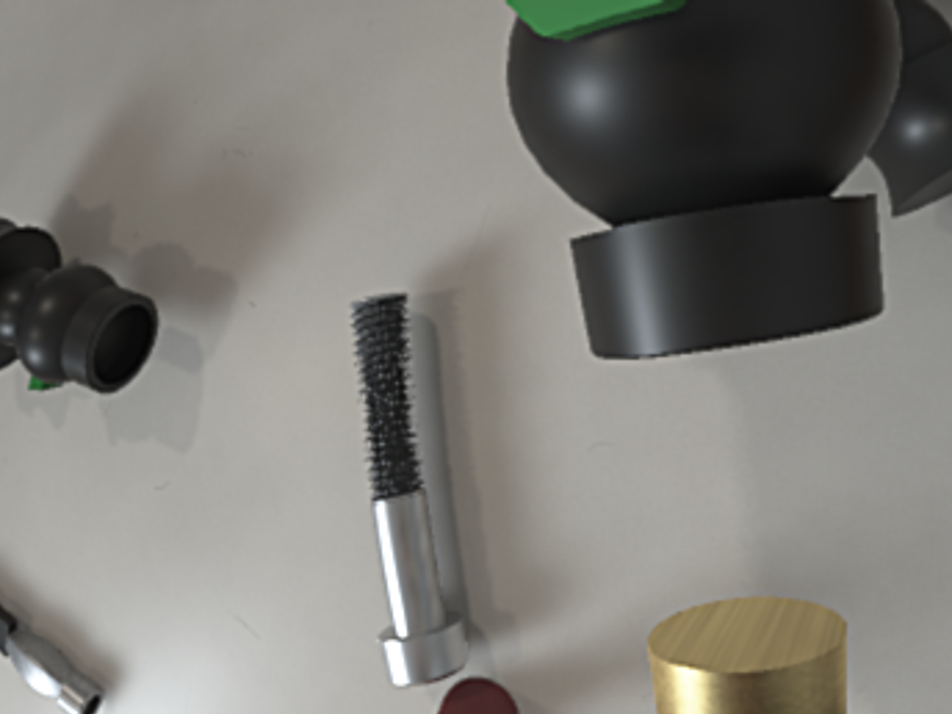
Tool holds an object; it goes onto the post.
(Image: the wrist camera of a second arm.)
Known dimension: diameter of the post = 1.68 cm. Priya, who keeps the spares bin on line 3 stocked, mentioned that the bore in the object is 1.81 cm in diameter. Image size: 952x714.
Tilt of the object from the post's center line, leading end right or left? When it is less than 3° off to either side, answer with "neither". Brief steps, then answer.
Leading end at (736, 325)
20 mm back along its center line: (706, 79)
If it were straight, that would be at (734, 85)
The difference has a component of 28.0 px left
At about 14.08 px/mm, that's 28.0 / 14.08 = 2.0 mm
Its rear end leans asin(2.0 / 20) = 6° that way, so its leading end points right
Answer: Right
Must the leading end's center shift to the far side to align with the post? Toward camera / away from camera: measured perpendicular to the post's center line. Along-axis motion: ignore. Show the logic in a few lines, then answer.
Leading end at (736, 325), post at (747, 630)
Gap along the axis ≈ 25.1 mm
Pushed straight on, it lands at (749, 622)
Its miss has a component of 8.0 px to the far side
Scale that way ≈ 4.28 px/mm
Offset = 8.0 / 4.28 = 1.9 mm
Answer: No
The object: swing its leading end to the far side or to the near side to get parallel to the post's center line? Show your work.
If it were straight, the object would be seen about 90° from end-on
It's seen about 82° from end-on
Its rear end leans 90 - 82 = 8° to the near side, so its leading end points to the far side
Answer: Near side
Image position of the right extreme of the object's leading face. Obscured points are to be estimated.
(882, 309)
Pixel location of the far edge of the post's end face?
(745, 597)
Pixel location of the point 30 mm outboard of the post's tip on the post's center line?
(731, 263)
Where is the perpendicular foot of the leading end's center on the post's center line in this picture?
(733, 325)
